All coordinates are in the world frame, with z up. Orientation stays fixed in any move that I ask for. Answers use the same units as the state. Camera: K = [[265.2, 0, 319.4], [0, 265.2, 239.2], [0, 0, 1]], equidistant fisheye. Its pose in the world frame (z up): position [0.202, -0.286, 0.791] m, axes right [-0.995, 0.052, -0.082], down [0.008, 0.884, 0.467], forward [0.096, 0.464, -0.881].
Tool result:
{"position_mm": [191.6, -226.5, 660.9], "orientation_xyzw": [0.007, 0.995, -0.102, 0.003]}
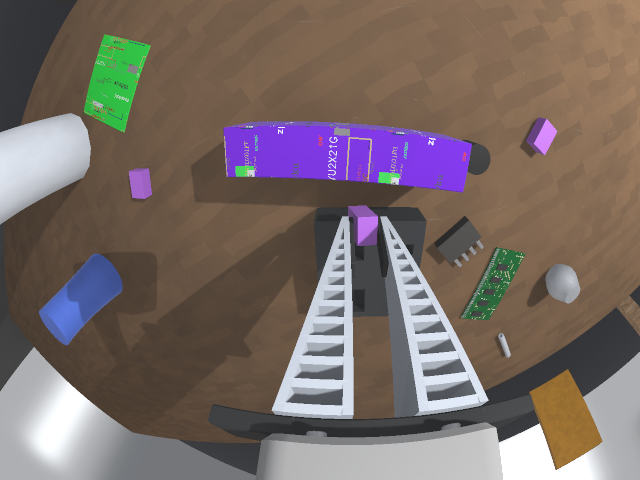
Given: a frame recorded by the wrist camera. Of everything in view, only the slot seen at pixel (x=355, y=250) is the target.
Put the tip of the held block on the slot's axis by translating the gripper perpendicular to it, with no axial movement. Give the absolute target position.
[191.6, -198.5, 660.9]
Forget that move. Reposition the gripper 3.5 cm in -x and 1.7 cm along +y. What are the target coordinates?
[156.6, -209.5, 660.9]
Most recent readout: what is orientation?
[0.007, 0.995, -0.102, 0.003]
